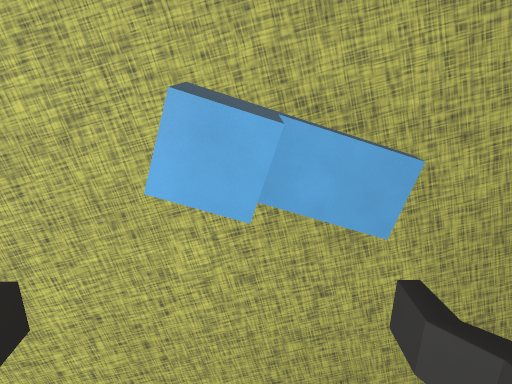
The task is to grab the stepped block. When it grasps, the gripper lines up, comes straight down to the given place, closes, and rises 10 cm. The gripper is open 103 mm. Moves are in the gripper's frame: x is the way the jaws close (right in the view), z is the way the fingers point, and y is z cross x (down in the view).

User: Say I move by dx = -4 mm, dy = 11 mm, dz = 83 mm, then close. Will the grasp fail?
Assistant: Yes

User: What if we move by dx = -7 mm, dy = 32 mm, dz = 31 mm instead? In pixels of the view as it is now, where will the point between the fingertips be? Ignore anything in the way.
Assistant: (202, 324)

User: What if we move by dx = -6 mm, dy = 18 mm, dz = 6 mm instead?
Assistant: (195, 341)

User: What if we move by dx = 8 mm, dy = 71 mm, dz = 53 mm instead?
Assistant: (241, 357)

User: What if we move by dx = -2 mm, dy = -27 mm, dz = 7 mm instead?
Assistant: (204, 208)

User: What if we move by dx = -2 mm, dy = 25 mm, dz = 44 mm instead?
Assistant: (218, 288)

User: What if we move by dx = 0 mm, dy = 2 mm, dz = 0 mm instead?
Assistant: (211, 310)

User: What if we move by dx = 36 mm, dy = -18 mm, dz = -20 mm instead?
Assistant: (369, 292)

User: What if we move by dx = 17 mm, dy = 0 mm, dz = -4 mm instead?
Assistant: (273, 315)
